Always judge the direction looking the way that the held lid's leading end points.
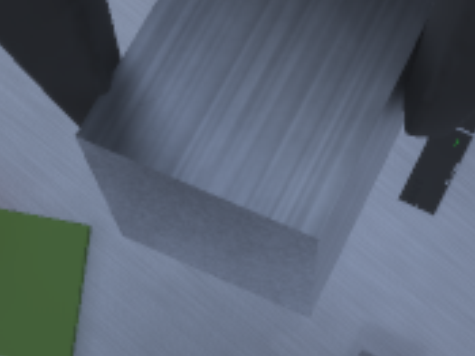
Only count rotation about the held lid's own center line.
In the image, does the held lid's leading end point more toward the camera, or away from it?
away
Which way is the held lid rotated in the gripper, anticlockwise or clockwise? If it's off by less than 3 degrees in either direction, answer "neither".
clockwise
